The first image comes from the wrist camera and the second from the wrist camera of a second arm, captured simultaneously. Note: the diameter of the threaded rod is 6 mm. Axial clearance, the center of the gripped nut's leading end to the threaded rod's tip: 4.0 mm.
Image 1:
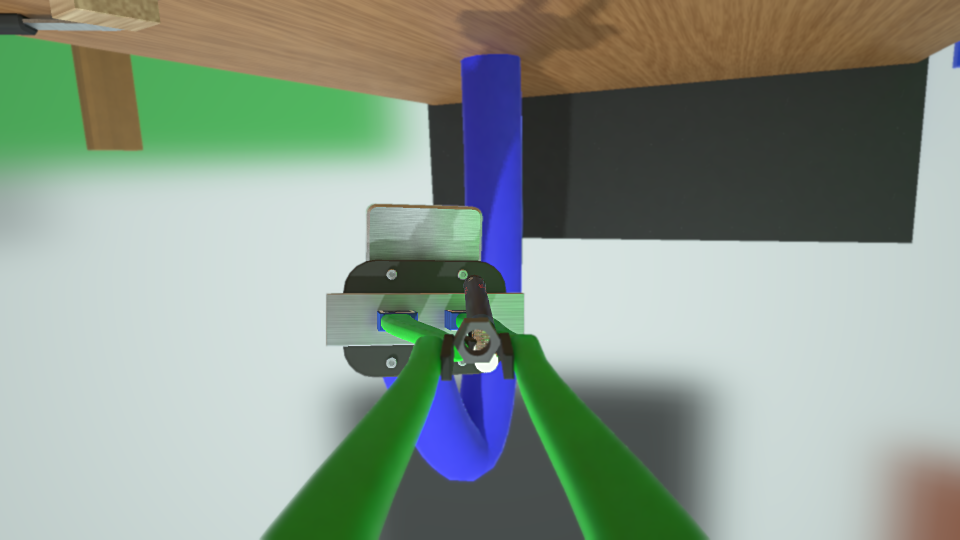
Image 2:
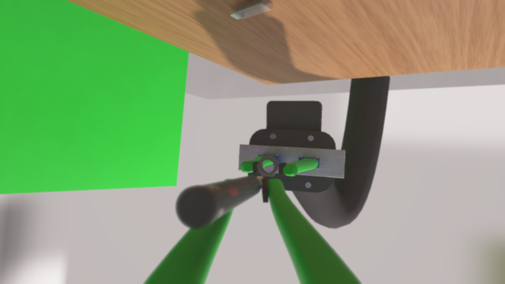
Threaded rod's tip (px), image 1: x=486, y=361
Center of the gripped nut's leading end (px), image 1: x=476, y=337
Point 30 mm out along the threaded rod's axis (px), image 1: x=494, y=414
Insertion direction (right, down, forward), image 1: [-0.04, -0.19, 0.98]
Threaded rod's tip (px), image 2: x=260, y=182
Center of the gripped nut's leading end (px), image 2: x=267, y=166
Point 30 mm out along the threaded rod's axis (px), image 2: x=267, y=179
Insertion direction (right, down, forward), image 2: [-0.17, -0.07, -0.98]
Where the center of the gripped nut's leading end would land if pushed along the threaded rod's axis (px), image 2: x=266, y=166
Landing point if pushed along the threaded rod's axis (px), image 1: x=475, y=332
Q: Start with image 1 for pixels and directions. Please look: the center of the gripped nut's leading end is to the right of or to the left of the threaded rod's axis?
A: Left
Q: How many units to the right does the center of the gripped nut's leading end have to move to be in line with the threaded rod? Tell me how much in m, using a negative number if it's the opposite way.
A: +0.0016
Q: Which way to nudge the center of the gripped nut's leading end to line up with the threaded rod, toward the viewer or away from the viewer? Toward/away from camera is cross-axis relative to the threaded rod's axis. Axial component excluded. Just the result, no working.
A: Away
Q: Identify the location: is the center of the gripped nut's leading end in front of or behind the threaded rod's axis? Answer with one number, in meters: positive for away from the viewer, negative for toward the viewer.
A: -0.0079
